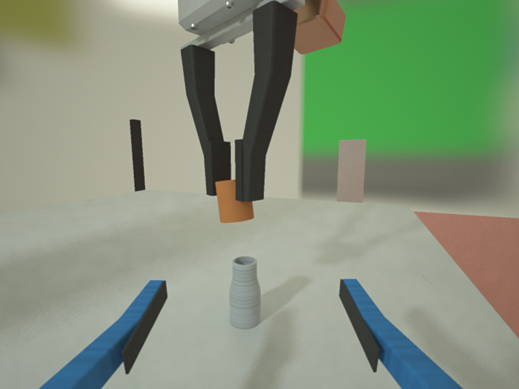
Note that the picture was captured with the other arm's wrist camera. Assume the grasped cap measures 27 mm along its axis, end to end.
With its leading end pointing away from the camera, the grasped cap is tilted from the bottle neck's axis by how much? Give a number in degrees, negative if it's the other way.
-7
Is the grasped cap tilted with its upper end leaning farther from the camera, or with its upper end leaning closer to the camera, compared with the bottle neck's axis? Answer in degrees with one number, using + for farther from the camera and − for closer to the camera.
7
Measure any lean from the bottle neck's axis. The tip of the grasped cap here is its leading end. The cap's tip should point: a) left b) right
a
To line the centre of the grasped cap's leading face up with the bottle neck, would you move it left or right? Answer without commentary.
right
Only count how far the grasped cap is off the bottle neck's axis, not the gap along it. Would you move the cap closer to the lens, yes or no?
No
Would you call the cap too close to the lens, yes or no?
Yes
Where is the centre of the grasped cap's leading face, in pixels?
(237, 219)
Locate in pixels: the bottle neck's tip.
(244, 260)
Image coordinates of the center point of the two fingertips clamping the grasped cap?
(233, 196)
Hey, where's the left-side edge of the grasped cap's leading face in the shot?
(220, 221)
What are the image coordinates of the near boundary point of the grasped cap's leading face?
(236, 222)
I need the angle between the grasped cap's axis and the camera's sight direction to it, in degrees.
83
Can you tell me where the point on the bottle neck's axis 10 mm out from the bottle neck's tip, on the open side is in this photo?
(244, 247)
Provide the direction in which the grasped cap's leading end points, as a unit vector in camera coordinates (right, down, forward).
[0.12, 0.99, 0.04]
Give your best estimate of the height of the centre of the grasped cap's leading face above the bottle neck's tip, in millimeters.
31
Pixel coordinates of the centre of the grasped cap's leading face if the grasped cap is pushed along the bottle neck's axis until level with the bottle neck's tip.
(238, 263)
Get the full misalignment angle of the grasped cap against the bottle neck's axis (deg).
9
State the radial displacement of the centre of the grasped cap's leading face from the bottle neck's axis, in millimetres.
6
